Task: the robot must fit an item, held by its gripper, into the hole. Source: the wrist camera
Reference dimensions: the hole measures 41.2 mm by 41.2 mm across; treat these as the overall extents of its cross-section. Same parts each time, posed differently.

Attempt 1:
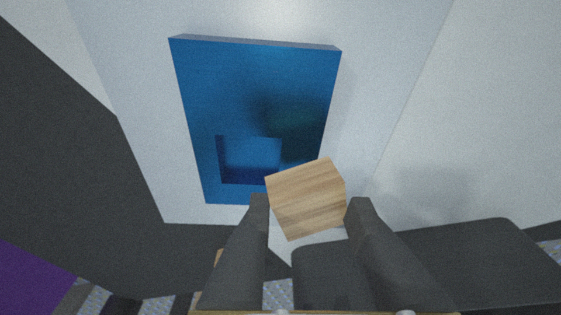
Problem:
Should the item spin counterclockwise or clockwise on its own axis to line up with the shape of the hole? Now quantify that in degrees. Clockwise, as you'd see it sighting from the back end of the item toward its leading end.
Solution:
19° clockwise

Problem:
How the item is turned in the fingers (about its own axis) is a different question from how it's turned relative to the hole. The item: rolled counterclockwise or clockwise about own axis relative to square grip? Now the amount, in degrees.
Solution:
19° counterclockwise

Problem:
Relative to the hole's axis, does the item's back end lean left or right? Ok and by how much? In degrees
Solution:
10° right

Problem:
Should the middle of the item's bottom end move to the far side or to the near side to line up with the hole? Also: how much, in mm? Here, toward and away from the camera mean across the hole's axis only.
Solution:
1 mm to the near side

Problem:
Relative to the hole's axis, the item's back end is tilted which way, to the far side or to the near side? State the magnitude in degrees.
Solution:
2° to the far side
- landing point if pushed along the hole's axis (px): (299, 164)
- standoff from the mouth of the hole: 22 mm

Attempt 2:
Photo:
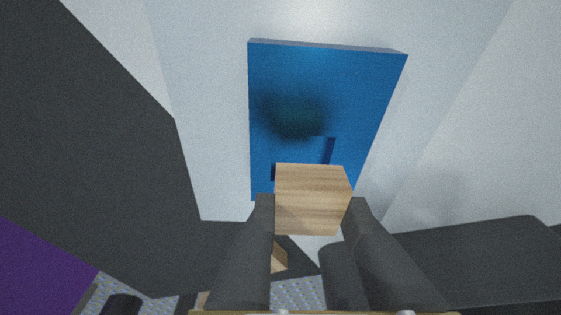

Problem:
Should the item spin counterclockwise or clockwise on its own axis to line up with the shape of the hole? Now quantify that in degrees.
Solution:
0°

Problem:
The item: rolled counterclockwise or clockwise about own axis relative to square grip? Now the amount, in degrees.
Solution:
0°

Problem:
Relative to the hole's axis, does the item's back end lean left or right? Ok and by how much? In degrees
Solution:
0°

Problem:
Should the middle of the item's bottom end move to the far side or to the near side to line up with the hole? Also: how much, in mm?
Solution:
0 mm

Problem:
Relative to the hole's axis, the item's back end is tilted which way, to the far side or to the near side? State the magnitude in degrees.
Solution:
0°
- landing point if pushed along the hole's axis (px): (300, 161)
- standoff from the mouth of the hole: 26 mm

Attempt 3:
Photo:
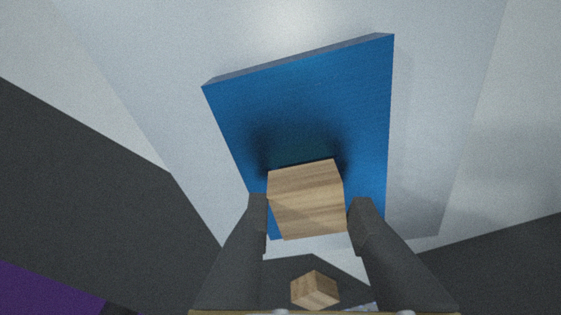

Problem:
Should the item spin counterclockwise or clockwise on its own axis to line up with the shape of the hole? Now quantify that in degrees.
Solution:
0°

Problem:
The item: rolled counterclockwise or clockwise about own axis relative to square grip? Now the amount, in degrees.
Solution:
18° counterclockwise

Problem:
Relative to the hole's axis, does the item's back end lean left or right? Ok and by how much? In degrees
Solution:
0°

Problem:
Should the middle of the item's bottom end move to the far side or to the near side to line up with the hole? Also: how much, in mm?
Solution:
1 mm to the far side

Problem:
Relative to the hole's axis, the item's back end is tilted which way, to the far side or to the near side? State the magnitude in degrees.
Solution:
0°
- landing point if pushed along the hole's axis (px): (305, 188)
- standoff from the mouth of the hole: 0 mm

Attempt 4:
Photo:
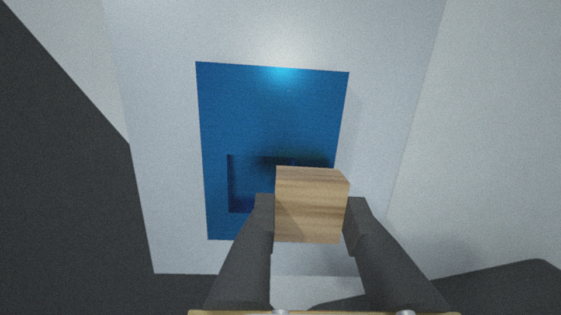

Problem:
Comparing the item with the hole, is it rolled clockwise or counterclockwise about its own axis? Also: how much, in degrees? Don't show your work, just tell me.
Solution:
0°

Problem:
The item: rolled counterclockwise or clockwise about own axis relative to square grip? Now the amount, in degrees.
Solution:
0°

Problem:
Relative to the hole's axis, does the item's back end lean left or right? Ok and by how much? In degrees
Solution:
1° left

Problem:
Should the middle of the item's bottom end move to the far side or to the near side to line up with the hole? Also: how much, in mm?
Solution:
4 mm to the near side

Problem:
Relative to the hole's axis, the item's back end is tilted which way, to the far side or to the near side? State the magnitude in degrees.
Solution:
2° to the near side
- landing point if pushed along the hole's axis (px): (302, 188)
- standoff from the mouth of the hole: 9 mm
